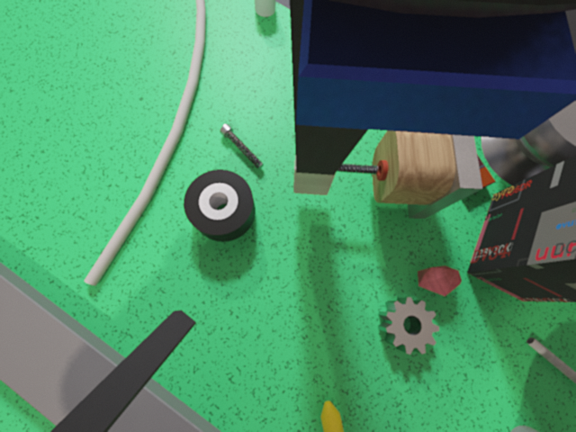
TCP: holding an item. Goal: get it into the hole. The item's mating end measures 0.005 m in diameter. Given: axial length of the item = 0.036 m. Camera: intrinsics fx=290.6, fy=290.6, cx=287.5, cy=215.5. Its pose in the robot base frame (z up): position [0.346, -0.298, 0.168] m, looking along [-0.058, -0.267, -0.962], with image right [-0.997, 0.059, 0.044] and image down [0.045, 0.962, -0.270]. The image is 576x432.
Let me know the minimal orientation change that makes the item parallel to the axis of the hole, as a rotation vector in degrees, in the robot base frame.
[0, -2, 3]
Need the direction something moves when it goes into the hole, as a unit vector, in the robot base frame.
[-1.00, 0.09, 0.00]
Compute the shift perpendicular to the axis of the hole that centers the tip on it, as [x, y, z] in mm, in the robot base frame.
[0.0, 0.0, -0.1]
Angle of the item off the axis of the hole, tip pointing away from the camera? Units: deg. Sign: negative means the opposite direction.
-3
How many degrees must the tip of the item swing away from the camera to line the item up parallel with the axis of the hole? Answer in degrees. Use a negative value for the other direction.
3
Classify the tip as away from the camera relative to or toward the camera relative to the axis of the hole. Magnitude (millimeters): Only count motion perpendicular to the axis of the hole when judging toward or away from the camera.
toward, 0.1 mm
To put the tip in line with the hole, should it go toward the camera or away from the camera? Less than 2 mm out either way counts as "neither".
neither
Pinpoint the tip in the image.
(376, 170)
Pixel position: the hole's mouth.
(379, 170)
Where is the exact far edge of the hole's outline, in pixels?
(378, 170)
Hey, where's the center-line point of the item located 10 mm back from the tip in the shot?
(357, 168)
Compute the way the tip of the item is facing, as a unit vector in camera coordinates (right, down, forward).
[1.00, 0.07, -0.02]
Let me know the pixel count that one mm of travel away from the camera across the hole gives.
0.7
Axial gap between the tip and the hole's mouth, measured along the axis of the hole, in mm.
1.7 mm
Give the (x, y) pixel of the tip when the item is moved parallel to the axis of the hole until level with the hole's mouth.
(379, 170)
